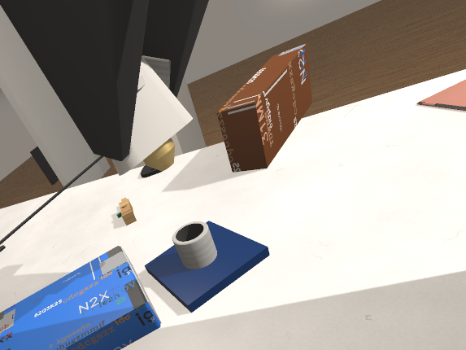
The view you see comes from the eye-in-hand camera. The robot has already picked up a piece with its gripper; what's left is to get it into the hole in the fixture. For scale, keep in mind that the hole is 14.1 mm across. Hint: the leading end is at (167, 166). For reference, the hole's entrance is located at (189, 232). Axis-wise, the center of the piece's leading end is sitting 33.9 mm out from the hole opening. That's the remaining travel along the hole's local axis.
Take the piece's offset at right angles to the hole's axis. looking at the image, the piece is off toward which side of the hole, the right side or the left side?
the right side
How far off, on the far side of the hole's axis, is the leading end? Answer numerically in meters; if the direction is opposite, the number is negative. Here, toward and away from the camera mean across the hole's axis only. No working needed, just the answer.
-0.002
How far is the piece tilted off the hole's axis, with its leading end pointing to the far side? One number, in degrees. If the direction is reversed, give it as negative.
-10
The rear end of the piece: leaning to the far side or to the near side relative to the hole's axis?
far side
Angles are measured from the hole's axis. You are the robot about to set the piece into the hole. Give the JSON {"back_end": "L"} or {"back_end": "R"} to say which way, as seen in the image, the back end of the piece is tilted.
{"back_end": "L"}
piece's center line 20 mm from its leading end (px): (139, 121)
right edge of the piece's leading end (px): (173, 162)
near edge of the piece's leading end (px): (168, 168)
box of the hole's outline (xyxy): [175, 223, 203, 241]
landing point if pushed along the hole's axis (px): (194, 233)
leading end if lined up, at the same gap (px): (162, 167)
